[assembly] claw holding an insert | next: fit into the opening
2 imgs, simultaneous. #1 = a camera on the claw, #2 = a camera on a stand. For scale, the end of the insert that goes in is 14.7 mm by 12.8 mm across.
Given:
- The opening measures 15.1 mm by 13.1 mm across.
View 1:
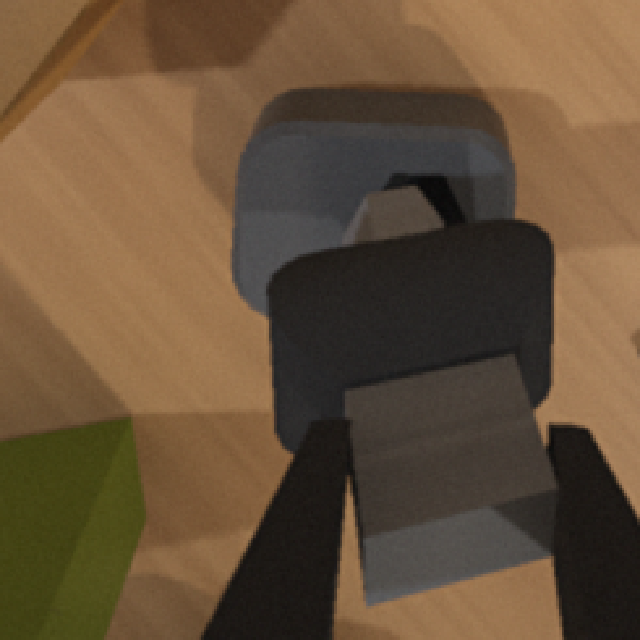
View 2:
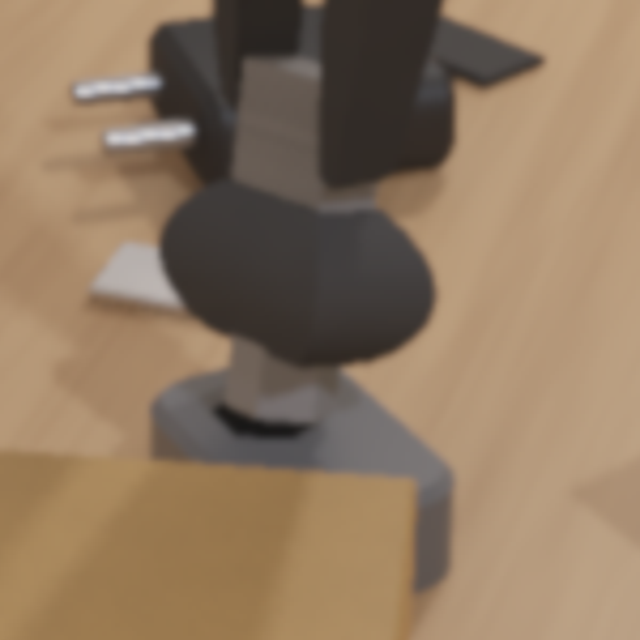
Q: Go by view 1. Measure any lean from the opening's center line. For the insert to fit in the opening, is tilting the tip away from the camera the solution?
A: Yes

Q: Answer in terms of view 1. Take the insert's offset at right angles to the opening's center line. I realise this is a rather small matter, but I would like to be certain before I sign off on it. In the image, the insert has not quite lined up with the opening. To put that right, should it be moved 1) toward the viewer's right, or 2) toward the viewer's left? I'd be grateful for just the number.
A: 1

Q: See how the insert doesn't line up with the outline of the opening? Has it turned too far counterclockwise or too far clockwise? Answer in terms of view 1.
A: counterclockwise

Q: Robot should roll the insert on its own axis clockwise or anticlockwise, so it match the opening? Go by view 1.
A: clockwise

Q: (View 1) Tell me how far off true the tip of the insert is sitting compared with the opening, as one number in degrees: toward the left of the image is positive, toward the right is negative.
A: 12°

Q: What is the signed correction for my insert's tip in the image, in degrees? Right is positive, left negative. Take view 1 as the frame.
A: 12°
